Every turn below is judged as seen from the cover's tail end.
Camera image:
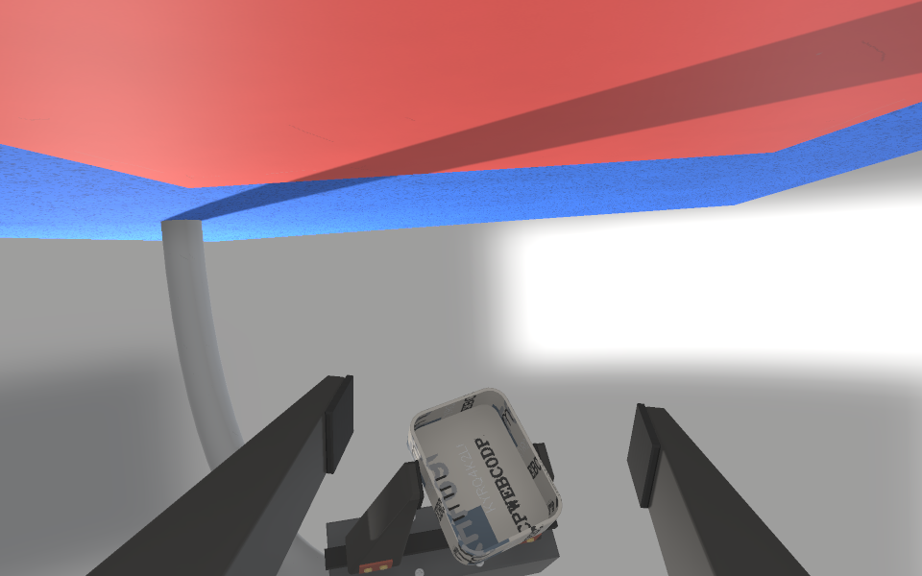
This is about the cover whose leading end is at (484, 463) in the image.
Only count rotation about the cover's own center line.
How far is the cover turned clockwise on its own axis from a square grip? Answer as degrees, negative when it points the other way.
14
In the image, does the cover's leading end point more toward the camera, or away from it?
Toward
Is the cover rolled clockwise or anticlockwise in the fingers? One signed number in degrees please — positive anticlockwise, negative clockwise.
-14
